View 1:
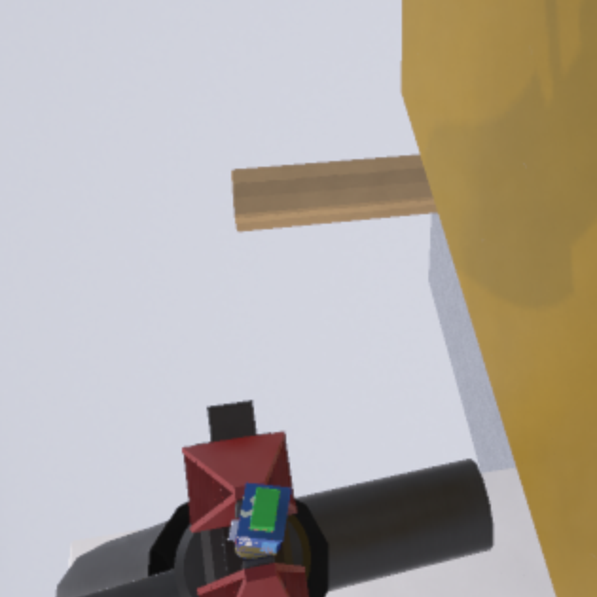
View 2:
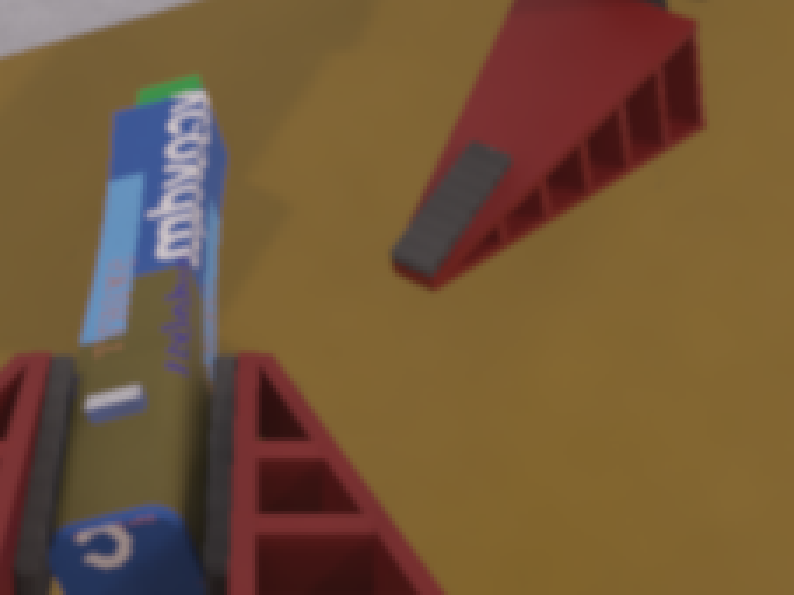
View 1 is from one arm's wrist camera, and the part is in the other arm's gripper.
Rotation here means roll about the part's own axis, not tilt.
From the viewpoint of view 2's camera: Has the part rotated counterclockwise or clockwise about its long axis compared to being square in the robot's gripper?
Counterclockwise
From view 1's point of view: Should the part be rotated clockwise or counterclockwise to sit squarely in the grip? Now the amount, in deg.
17° counterclockwise
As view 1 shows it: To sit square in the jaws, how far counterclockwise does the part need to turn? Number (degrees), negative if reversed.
+17
